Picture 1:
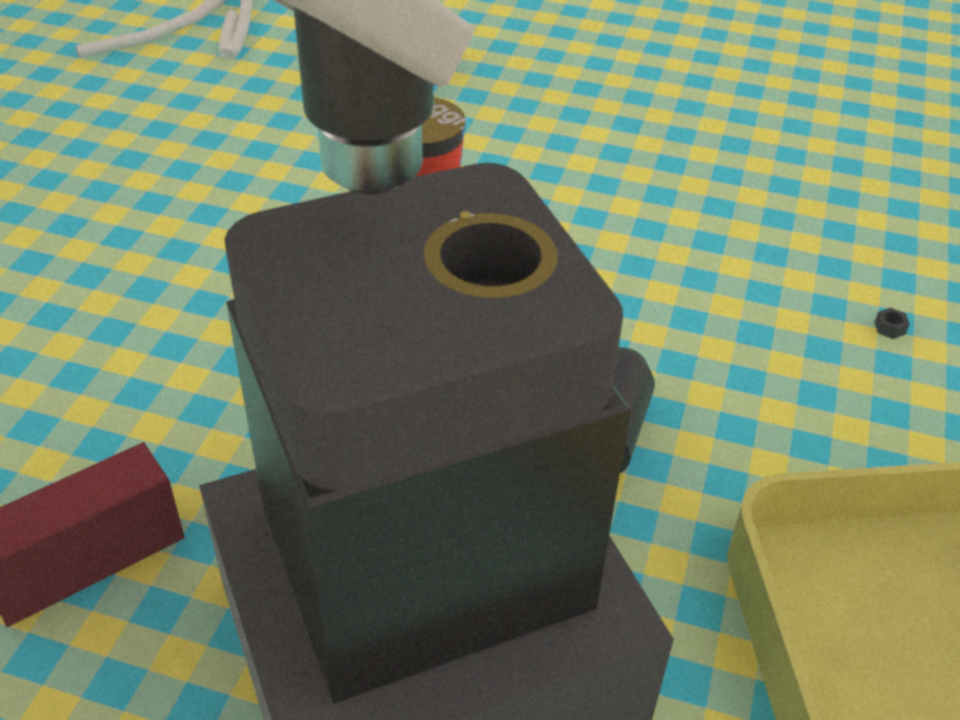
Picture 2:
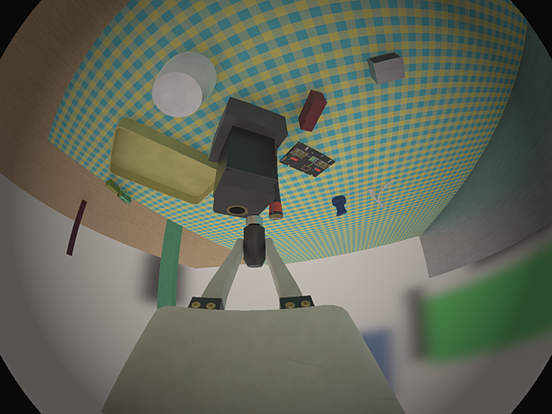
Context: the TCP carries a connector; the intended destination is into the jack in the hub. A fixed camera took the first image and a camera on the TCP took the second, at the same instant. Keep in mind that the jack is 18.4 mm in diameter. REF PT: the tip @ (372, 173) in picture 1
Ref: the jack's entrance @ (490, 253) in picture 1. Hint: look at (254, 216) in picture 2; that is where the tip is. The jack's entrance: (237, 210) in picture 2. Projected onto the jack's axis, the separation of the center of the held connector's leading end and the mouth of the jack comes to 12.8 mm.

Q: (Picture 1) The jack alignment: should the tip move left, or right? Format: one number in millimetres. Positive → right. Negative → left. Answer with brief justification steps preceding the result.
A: Tip at (372, 173), jack at (490, 253)
Gap along the axis ≈ 12.8 mm
Pushed straight in, it lands at (375, 231)
Its miss has a component of 115.2 px left
Scale that way ≈ 5.49 px/mm
Offset = 115.2 / 5.49 = 21.0 mm
Final answer: 21.0

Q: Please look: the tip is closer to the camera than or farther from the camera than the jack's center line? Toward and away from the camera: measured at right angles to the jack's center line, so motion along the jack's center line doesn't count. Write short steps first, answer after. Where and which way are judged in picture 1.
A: Picture 1: tip at (372, 173), jack at (490, 253)
Picture 2: tip at (254, 216), jack at (237, 210)
Let g be the gap along the axis, d the offset away from picture 1's camera, and s the offset to the right in picture 1
s ≈ -21.0 mm
In picture 1 it looks 13.2 mm out along the axis: 0.78 g + 0.62 d + 0.04 s = 13.2
In picture 2 it looks 18.1 mm across the axis (right is positive): 0.79 d - 0.61 s = 18.1
Solving: g = 12.7 mm, d = 6.7 mm
Final answer: Farther
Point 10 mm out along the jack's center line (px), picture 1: (492, 208)
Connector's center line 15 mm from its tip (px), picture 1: (368, 98)
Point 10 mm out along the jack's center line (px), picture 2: (236, 218)
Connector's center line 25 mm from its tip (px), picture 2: (254, 239)
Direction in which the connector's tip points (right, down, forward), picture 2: [-0.05, -0.88, 0.48]
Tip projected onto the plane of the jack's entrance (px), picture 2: (254, 205)
